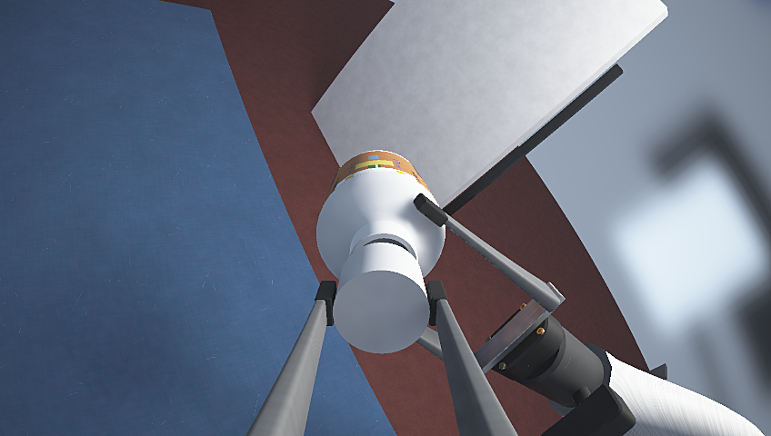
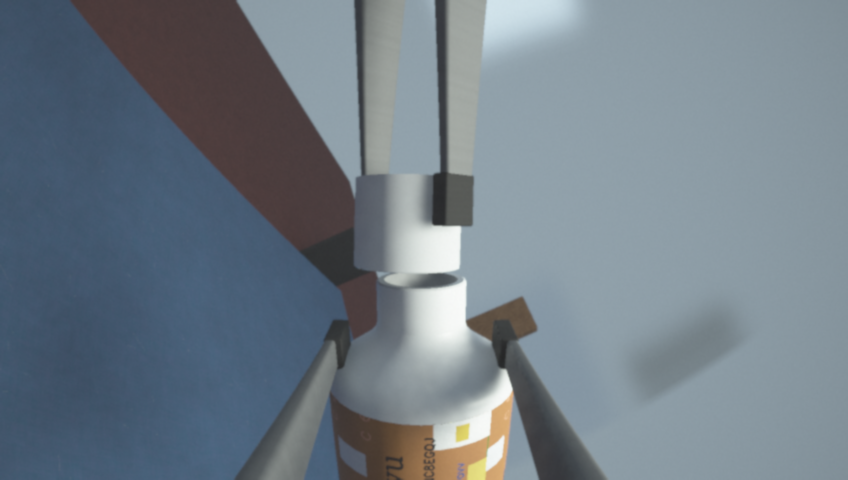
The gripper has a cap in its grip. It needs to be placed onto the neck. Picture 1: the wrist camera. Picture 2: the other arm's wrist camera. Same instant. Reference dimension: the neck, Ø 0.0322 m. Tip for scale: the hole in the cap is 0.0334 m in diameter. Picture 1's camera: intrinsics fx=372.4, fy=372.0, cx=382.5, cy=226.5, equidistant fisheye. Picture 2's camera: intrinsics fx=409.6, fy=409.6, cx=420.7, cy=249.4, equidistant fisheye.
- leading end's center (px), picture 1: (381, 280)
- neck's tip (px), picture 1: (383, 264)
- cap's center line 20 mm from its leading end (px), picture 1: (381, 301)
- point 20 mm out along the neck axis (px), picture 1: (385, 285)
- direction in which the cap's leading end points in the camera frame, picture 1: [0.00, -0.29, 0.96]
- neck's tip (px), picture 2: (421, 278)
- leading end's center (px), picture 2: (406, 266)
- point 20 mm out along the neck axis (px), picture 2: (421, 223)
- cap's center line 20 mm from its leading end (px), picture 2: (407, 209)
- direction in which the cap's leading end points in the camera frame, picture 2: [-0.02, 1.00, 0.08]
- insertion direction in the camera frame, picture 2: [0.00, 0.99, 0.15]
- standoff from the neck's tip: 5.1 mm
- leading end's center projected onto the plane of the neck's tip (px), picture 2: (406, 280)
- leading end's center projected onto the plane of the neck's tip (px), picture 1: (380, 275)

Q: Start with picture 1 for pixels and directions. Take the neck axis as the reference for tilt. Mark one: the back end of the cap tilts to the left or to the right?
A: left

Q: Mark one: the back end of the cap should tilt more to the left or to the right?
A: right

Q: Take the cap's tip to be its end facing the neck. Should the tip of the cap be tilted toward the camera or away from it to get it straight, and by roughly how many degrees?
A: Toward the camera, 3°

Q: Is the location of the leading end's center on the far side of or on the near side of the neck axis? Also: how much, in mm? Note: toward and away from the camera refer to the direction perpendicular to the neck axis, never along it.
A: far side, 5.4 mm

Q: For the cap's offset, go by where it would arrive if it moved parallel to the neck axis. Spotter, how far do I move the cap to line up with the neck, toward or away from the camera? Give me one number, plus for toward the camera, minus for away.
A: +5.4 mm

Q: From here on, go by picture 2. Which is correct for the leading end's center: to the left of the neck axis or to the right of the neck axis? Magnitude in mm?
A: left, 5.2 mm

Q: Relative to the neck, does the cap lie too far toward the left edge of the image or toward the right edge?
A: It lies too far toward the left edge.
